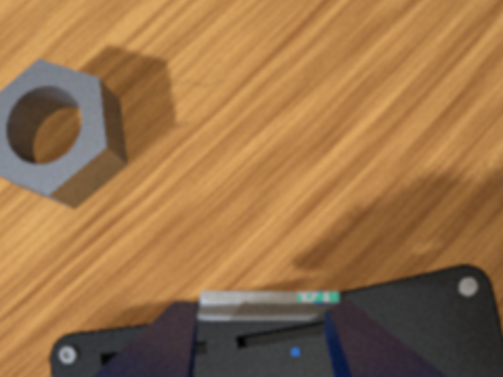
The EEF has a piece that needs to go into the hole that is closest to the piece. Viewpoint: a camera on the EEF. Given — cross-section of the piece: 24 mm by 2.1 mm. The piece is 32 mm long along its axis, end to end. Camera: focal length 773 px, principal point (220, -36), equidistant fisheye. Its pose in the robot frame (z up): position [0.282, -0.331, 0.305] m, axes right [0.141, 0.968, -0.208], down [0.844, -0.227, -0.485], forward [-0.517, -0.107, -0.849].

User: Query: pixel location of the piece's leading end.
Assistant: (251, 316)
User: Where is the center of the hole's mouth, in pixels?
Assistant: (292, 333)
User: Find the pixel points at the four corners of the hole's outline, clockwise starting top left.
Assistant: (235, 336), (348, 315), (350, 328), (237, 349)
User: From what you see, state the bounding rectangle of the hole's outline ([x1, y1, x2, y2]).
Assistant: [235, 315, 350, 349]
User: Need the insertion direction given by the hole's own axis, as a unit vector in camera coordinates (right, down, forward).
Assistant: [0.21, 0.48, 0.85]
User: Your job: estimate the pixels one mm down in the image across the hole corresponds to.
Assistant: 4.5
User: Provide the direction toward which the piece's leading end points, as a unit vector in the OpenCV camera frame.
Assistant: [-0.07, 0.53, 0.85]
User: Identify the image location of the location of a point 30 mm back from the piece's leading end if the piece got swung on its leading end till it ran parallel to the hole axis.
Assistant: (222, 306)
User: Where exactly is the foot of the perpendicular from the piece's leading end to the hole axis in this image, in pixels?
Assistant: (289, 332)
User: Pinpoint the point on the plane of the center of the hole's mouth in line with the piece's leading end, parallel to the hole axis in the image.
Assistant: (255, 317)
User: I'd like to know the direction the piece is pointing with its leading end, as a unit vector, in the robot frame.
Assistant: [0.00, -0.28, -0.96]
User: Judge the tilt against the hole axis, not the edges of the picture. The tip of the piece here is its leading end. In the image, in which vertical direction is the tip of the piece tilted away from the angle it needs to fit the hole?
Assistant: Down
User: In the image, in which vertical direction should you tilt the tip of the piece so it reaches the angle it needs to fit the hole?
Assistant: Up
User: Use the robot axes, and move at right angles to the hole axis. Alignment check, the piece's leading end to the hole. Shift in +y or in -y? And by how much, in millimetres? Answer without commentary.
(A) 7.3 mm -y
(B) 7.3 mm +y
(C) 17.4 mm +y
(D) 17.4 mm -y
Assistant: B
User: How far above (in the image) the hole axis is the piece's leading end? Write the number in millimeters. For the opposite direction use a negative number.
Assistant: +3.8
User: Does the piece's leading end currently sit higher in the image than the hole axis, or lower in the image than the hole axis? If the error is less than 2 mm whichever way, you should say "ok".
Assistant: higher
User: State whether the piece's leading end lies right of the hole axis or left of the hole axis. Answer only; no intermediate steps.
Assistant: left
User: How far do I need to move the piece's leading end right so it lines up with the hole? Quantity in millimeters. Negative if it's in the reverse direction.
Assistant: +8.0
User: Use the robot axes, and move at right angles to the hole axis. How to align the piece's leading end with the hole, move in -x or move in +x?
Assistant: +x
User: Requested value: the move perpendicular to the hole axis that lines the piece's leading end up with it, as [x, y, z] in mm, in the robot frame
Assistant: [4.9, 7.3, 0.0]
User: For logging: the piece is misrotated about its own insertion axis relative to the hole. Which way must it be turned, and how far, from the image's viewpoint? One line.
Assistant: counterclockwise 9 degrees
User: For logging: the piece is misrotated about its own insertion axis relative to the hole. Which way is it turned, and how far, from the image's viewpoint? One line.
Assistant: clockwise 9 degrees
